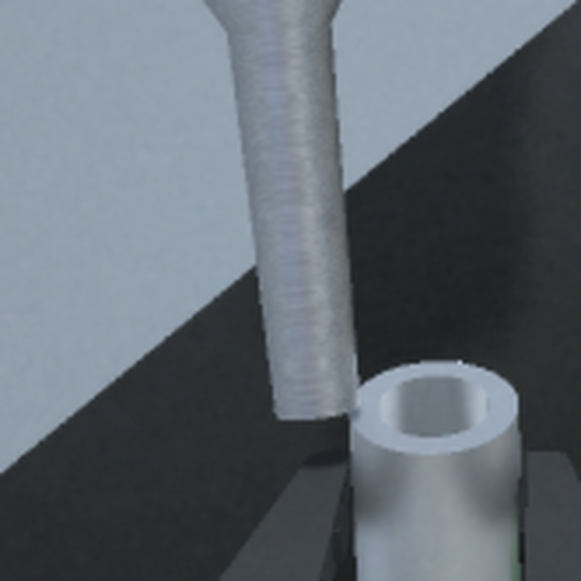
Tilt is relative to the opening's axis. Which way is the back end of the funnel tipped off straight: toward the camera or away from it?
The back end is tipped away from the camera.

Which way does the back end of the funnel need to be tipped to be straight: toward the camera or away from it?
The back end needs to be tipped toward the camera.

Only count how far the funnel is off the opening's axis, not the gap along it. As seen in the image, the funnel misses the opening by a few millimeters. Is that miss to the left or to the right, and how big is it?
To the left, 13.8 mm

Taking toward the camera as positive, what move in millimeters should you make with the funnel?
-2.4 mm

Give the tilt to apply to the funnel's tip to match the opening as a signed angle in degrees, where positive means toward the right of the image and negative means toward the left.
-3.4°

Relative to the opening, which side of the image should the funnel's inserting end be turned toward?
Left
